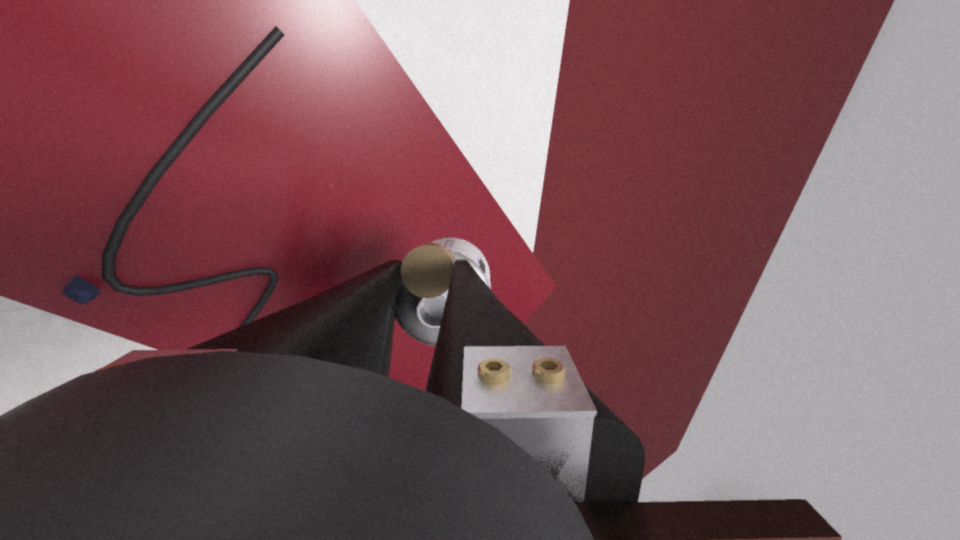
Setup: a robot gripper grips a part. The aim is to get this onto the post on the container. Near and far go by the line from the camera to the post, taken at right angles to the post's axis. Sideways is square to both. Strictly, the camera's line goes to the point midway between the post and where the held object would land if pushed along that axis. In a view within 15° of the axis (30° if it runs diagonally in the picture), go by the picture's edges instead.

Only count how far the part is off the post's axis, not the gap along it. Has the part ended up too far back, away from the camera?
No

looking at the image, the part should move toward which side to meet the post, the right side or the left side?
the right side

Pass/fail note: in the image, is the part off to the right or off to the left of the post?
Off to the left

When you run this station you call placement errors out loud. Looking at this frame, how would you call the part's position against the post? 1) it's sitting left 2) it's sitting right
1

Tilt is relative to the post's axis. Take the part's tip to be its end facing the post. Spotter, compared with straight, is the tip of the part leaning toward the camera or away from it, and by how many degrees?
Away from the camera, 5°

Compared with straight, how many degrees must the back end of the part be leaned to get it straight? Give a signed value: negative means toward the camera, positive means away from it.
+5°

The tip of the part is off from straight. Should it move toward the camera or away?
toward
